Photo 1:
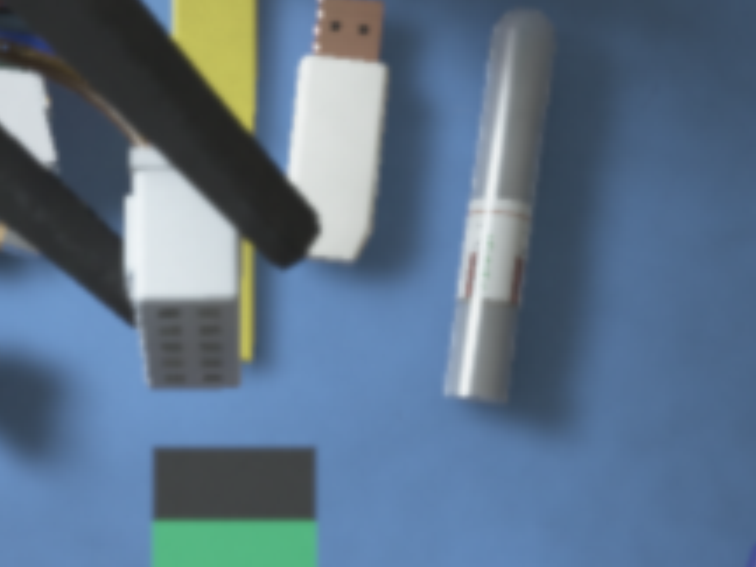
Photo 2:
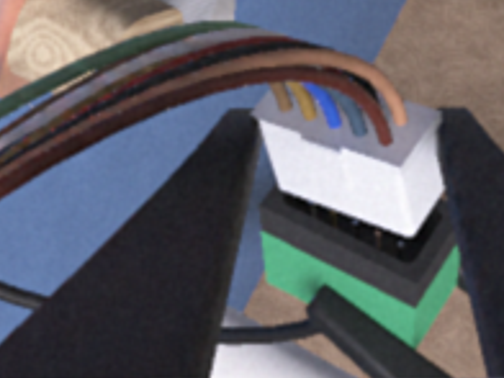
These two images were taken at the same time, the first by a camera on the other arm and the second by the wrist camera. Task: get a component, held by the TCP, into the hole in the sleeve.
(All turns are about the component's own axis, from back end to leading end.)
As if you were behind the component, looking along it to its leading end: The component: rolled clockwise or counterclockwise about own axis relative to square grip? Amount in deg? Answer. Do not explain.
clockwise, 31°
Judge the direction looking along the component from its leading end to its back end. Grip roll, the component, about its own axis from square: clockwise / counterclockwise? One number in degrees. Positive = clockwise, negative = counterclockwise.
-31
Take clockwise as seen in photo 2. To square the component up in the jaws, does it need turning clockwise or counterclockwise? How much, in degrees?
counterclockwise, 31°
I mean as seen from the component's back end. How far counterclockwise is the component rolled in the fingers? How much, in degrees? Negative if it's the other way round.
-31
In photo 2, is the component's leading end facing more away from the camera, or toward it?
away
